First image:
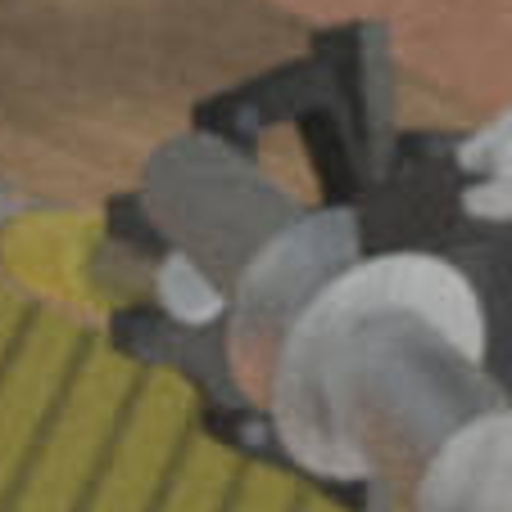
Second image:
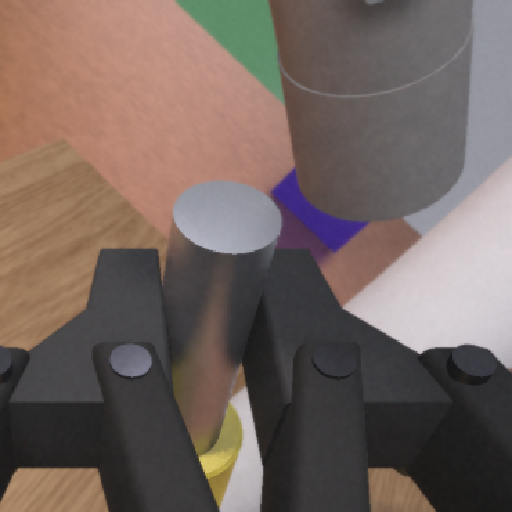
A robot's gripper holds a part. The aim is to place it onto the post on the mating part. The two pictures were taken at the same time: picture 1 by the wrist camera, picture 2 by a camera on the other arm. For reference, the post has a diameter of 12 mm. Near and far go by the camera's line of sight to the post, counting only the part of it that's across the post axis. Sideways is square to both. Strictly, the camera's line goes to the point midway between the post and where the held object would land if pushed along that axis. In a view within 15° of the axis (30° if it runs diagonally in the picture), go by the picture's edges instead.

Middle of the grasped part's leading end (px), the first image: [187, 183]
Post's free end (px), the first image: [194, 284]
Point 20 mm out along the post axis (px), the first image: [245, 296]
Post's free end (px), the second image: [227, 215]
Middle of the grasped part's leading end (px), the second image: [377, 165]
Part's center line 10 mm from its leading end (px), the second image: [373, 90]
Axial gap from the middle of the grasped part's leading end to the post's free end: 5.1 mm
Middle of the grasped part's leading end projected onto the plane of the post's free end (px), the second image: [363, 201]
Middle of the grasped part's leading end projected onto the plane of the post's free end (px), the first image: [176, 183]
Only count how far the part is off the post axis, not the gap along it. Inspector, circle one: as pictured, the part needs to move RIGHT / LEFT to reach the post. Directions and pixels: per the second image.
Left
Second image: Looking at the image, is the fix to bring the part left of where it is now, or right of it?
The fix is to bring it left.
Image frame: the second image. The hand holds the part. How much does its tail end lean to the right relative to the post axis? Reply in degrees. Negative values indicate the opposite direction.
-18
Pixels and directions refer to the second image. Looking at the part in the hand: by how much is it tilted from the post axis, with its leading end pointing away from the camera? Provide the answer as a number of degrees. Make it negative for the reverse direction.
10
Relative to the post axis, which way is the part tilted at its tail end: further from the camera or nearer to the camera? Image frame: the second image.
Nearer
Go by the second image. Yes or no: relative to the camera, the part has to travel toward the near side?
Yes
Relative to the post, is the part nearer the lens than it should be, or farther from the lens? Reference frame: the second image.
Farther
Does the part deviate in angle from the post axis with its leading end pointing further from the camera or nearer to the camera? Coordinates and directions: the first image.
Nearer
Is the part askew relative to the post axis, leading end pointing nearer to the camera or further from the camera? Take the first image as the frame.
Nearer
